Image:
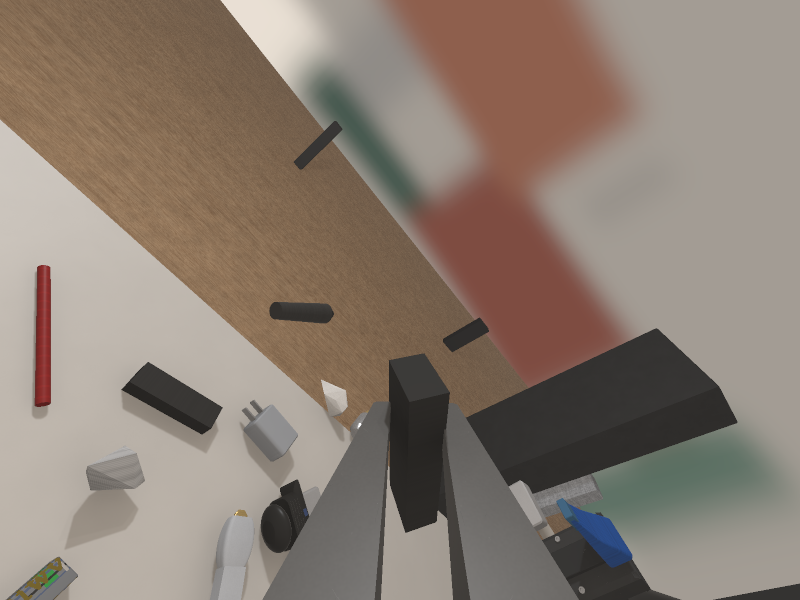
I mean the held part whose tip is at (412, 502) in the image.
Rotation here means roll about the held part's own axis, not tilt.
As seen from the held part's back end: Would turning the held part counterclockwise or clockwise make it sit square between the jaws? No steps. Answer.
clockwise
